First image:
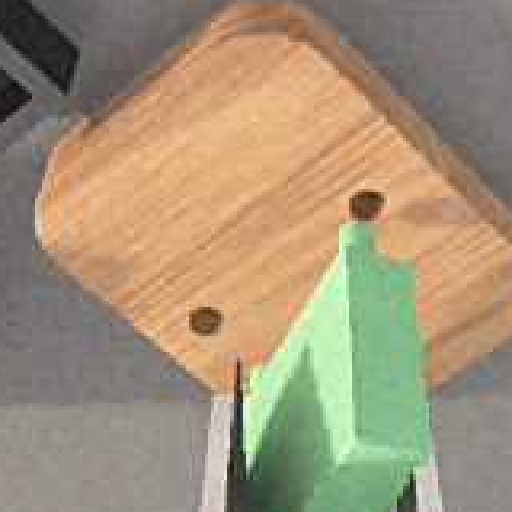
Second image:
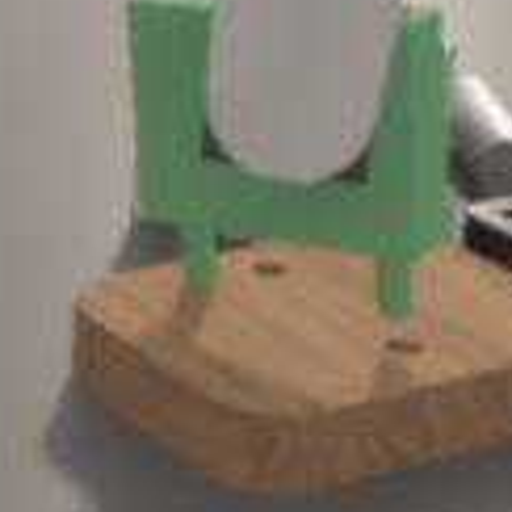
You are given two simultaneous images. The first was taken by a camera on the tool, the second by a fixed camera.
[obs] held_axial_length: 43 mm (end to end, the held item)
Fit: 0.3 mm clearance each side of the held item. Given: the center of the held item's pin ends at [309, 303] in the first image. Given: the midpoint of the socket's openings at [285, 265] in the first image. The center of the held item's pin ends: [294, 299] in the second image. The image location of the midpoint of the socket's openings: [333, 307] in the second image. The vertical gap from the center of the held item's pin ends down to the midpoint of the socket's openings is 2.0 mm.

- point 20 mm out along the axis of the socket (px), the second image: [345, 174]
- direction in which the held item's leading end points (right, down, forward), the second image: [0.07, 0.94, 0.34]
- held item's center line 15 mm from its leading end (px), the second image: [289, 198]
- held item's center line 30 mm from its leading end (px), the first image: [312, 468]
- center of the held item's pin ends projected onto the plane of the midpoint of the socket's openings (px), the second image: [293, 312]
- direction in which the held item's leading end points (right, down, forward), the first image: [-0.06, -0.65, 0.76]
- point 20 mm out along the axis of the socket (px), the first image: [283, 355]
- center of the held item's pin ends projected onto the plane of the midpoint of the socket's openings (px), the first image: [309, 294]
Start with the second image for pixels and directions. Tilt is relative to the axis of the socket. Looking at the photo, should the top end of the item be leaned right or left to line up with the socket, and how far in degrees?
Right, 7°
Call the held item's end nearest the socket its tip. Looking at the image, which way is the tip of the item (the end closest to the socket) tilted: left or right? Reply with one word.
right
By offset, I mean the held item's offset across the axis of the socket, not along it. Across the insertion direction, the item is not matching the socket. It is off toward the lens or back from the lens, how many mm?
Toward the lens, 3.3 mm.
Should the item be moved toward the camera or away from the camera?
away from the camera
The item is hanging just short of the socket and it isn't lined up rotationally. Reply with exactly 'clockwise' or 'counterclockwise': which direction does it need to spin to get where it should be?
clockwise
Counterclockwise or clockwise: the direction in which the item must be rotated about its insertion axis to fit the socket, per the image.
clockwise
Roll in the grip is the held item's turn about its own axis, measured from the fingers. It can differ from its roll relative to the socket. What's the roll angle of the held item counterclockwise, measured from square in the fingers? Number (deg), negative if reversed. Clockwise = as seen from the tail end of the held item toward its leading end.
-25
